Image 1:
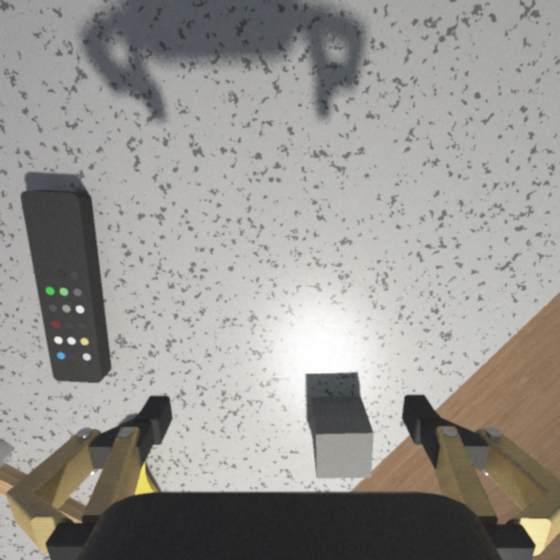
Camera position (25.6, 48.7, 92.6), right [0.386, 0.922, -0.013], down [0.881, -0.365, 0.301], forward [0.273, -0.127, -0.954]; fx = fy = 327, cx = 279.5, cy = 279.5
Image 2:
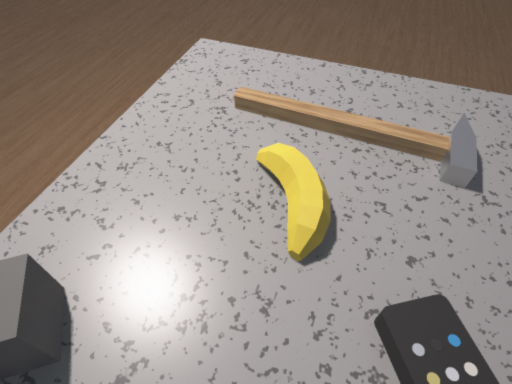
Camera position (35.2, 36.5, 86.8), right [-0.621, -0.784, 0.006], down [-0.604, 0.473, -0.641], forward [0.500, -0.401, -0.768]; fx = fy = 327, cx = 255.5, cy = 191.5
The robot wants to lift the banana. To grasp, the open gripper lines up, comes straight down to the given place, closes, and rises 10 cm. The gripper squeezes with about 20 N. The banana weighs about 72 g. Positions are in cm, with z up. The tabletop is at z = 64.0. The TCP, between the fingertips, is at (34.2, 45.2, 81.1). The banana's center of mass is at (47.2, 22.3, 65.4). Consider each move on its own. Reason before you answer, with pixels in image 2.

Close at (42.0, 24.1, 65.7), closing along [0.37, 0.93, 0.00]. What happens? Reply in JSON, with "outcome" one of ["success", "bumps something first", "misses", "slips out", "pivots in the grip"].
Open fingertips: (265, 254) and (384, 223)
Their height above the table: 1.7 cm
Way in: clear.
The fingers overlap it by 0.5 cm from their tips.
They meet a corner or a slope.
That's too steep for friction to hold.
Answer: {"outcome": "slips out"}

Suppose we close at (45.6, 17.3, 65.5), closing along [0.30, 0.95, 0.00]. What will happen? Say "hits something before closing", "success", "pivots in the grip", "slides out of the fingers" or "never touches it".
Open fingertips: (301, 187) and (396, 159)
Their height above the table: 1.5 cm
Way in: a finger hits the banana at (303, 175).
Answer: hits something before closing
